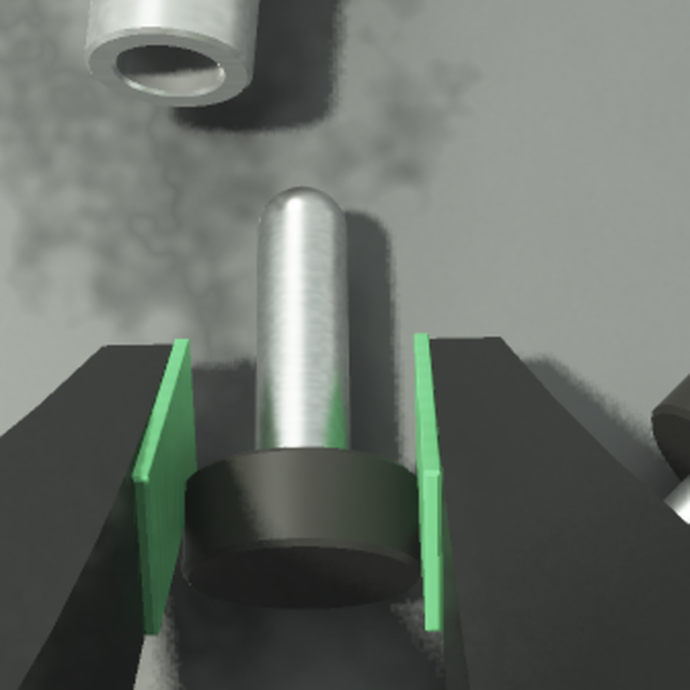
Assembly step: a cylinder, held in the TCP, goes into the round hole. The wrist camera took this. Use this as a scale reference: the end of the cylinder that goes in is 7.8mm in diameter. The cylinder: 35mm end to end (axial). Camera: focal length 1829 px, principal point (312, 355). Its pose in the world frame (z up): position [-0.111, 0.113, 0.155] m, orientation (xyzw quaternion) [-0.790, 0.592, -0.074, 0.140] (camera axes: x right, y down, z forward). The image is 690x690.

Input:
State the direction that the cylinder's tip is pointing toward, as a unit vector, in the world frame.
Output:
[0.95, 0.29, -0.08]

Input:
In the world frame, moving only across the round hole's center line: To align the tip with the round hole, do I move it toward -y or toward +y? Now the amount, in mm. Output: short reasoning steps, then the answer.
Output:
Move to the right ≈ -12.3 mm, along [0.22, -0.97, -0.13]
Move further from the camera ≈ -6.0 mm, along [-0.03, 0.12, -0.99]
y: -12.3 × -0.97 + -6.0 × 0.12 = 11.2 mm
=> 11.2 mm +y

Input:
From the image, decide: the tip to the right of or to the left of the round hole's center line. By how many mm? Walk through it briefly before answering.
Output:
Tip at (302, 192), round hole at (168, 71)
Gap along the axis ≈ 7.3 mm
Pushed straight in, it lands at (308, 115)
Its miss has a component of 143.0 px to the right
Scale that way ≈ 11.66 px/mm
Offset = 143.0 / 11.66 = 12.3 mm
=> 12.3 mm right

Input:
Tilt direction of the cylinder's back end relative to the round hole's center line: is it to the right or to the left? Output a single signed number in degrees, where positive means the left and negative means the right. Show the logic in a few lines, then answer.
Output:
Tip at (302, 192)
30 mm back along its center line: (303, 524)
If it were straight, that would be at (276, 532)
The difference has a component of 24.3 px to the right
At about 12.37 px/mm, that's 24.3 / 12.37 = 2.0 mm
Its back end leans asin(2.0 / 30) = 4° that way, so its tip points to the left
=> -4

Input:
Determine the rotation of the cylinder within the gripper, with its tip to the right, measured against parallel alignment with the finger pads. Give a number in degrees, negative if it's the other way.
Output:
0

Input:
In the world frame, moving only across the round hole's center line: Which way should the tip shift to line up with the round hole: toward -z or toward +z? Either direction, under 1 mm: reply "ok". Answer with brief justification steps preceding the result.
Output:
Move to the right ≈ -12.3 mm, along [0.22, -0.97, -0.13]
Move further from the camera ≈ -6.0 mm, along [-0.03, 0.12, -0.99]
z: -12.3 × -0.13 + -6.0 × -0.99 = 7.5 mm
=> +z

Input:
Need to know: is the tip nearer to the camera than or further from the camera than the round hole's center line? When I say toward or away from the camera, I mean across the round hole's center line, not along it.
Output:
Further

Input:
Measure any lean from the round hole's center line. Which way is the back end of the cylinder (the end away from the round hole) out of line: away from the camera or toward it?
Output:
Toward it

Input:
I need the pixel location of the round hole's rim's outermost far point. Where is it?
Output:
(168, 94)

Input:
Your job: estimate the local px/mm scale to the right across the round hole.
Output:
11.9

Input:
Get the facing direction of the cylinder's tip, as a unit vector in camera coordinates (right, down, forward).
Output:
[0.00, -0.92, 0.39]
